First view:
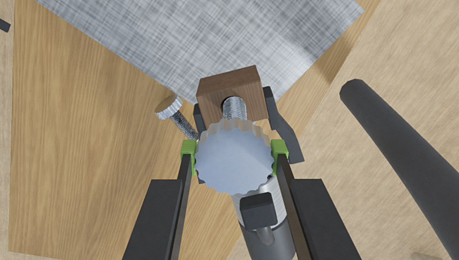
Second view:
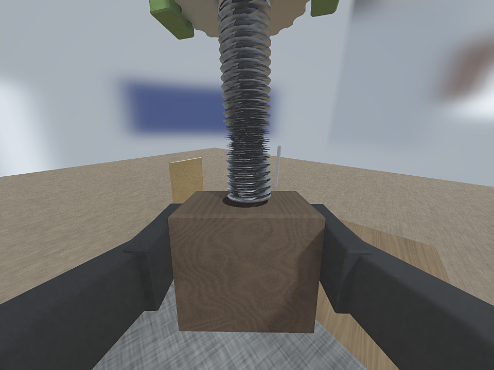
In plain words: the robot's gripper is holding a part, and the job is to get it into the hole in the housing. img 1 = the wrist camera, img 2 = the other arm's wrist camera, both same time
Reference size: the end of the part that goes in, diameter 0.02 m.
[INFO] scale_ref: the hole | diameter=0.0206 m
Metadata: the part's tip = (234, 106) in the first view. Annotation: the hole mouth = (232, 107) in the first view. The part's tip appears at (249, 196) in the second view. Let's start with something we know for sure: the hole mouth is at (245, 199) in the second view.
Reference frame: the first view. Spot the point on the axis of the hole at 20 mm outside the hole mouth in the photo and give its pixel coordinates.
(232, 116)

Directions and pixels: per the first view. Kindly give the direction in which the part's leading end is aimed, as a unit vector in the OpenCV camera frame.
[0.02, -0.46, 0.89]

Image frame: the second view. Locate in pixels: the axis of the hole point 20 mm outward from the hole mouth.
(245, 155)

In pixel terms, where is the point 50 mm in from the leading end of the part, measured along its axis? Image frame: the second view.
(245, 74)

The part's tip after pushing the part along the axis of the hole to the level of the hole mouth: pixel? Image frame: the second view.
(249, 199)

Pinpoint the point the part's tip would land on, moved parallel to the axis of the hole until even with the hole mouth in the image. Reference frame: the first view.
(234, 106)

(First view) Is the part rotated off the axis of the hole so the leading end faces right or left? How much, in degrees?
right, 2°

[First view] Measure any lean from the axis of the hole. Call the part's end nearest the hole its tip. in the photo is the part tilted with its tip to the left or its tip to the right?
right
